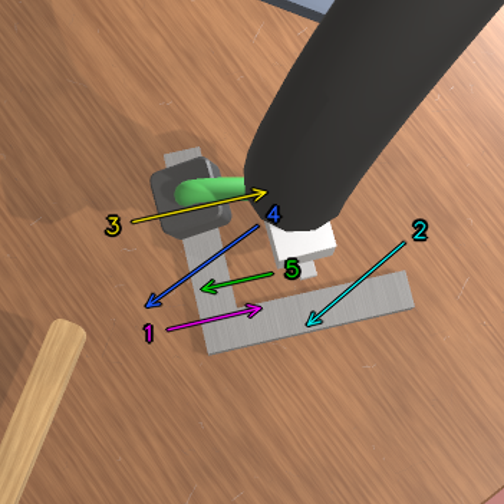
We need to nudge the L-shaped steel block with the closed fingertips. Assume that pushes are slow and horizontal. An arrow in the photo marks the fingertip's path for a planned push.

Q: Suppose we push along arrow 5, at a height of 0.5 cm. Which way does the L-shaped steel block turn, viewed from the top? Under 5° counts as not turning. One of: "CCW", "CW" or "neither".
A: neither

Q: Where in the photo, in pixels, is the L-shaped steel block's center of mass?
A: [258, 276]

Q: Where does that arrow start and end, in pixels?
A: From [272, 273] to [202, 289]
